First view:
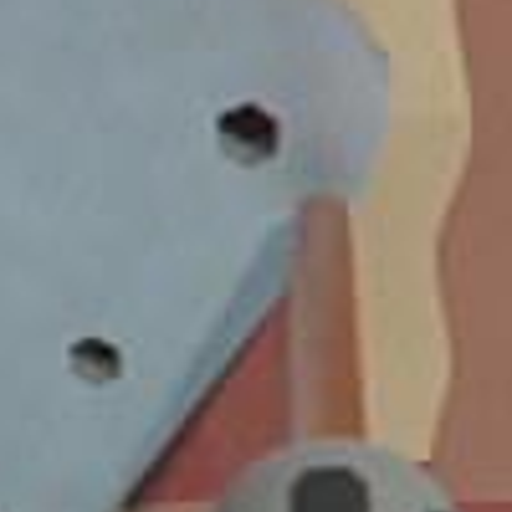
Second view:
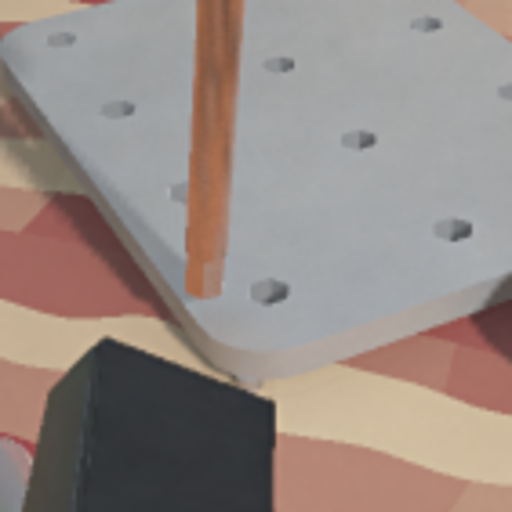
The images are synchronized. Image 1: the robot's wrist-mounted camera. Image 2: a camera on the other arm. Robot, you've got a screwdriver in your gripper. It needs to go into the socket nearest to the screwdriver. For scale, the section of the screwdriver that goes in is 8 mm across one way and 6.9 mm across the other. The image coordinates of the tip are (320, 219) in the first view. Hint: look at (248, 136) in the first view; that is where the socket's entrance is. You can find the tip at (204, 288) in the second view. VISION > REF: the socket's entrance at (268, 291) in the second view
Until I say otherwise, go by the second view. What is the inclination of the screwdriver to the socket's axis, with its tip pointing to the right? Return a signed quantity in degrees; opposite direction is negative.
-7
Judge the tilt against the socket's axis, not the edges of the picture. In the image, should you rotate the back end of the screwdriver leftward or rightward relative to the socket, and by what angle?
Leftward, 7°
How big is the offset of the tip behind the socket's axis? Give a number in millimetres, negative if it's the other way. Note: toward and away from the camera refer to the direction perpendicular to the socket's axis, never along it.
-3.2
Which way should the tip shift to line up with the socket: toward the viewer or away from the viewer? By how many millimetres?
3.2 mm away
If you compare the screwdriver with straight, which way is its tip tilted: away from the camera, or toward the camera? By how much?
Away from the camera, 6 degrees
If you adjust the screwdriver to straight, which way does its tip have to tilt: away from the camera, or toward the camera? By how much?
Toward the camera, 6 degrees
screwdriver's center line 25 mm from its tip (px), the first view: (323, 303)
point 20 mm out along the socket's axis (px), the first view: (242, 222)
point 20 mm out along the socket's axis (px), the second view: (262, 207)
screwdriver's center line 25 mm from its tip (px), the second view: (210, 186)
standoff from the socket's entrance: 4.6 mm
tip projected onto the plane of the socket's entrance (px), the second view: (206, 307)
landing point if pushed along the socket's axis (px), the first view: (320, 200)
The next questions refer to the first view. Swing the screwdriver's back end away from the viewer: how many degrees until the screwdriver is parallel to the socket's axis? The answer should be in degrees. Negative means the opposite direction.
+9
